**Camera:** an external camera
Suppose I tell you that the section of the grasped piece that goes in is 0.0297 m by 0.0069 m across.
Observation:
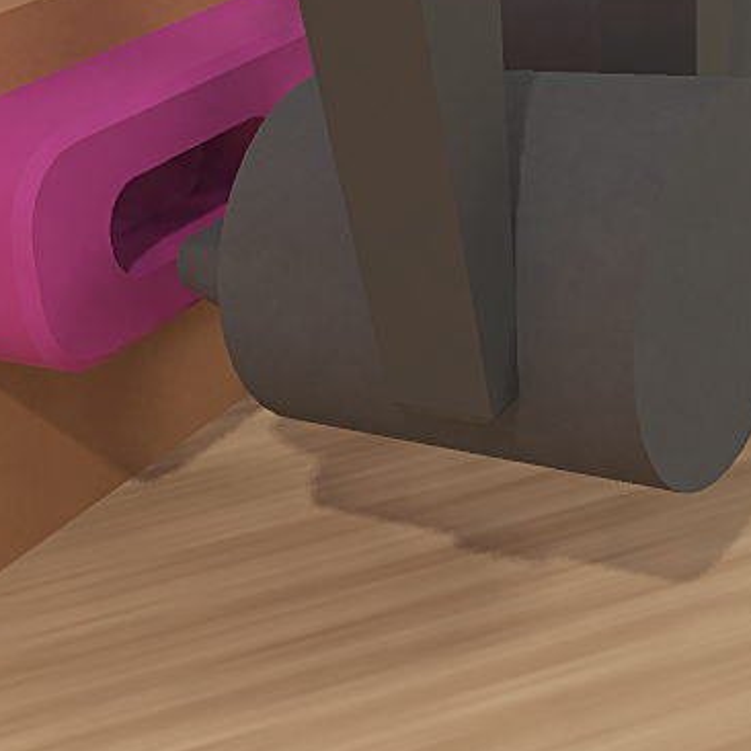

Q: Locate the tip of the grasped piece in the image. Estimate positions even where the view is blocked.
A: x=239, y=233
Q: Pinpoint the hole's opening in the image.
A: x=201, y=193
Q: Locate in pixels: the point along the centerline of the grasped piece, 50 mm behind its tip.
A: x=673, y=280
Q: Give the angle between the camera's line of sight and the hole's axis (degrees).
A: 55°
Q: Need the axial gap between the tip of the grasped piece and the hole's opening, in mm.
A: 8.7 mm
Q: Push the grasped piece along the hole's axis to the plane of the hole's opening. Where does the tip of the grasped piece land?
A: x=173, y=226
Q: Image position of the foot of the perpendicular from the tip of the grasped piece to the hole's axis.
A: x=265, y=199
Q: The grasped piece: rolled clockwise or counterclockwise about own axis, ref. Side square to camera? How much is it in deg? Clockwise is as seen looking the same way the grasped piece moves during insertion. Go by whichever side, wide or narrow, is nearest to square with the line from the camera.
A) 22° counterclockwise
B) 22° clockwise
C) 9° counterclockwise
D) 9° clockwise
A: A
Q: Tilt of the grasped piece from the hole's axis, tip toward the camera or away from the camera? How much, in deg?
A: 0°
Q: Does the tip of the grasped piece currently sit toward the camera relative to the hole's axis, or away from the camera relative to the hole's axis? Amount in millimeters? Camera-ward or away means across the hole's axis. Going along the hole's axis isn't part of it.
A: Toward, 4.6 mm
